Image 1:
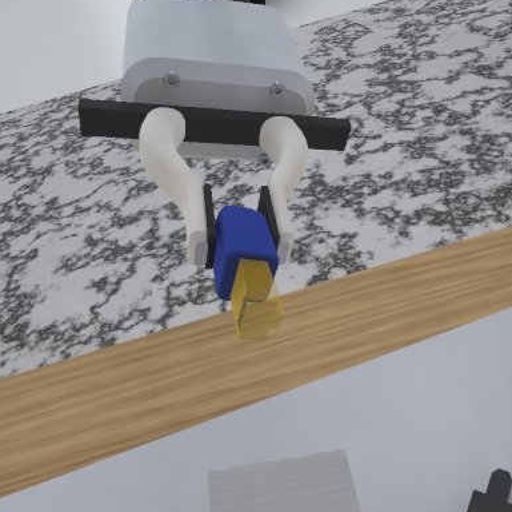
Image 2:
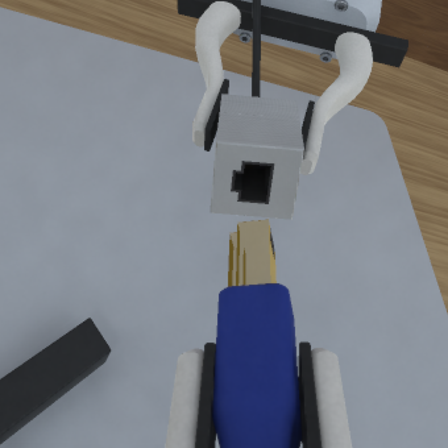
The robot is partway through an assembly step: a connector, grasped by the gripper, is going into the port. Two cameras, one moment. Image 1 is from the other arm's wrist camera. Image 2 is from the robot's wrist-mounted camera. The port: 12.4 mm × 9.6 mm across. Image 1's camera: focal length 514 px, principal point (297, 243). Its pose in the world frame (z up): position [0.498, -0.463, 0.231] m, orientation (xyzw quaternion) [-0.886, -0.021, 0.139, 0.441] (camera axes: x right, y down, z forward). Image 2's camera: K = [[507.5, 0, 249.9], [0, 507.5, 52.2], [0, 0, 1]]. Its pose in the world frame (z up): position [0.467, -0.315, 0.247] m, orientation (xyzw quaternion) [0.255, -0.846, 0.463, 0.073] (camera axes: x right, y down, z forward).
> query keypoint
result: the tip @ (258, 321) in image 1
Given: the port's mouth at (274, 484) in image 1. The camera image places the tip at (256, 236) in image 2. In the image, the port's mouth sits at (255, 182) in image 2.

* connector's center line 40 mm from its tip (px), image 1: (235, 224)
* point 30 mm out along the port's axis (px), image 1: (253, 350)
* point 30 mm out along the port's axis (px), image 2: (256, 267)
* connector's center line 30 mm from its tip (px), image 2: (258, 392)
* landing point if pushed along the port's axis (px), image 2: (256, 153)
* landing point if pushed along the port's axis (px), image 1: (281, 463)
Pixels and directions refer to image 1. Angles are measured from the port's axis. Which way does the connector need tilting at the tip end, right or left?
Left
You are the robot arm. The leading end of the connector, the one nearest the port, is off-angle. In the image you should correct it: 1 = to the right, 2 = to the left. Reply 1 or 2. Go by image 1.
2
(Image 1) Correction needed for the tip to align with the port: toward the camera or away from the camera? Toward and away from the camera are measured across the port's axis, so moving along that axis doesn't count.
away
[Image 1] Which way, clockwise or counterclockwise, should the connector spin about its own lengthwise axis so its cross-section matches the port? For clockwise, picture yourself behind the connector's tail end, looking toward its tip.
clockwise
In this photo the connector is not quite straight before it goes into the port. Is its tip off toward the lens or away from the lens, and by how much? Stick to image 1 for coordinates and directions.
Toward the lens, 11°
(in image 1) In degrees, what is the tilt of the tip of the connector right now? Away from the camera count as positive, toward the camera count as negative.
-11°
